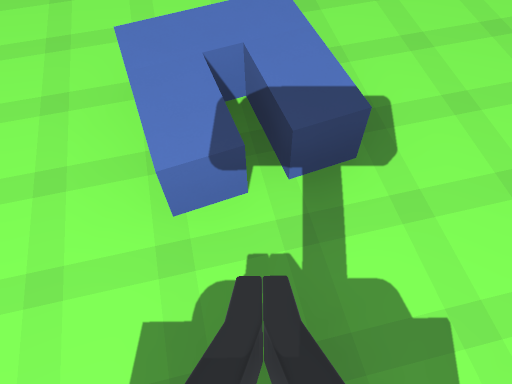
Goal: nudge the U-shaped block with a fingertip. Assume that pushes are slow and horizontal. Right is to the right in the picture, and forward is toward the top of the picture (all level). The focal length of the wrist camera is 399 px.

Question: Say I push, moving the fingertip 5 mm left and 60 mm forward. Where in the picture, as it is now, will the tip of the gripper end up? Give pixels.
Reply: (247, 141)

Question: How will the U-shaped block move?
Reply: It slides along with almost no turn.
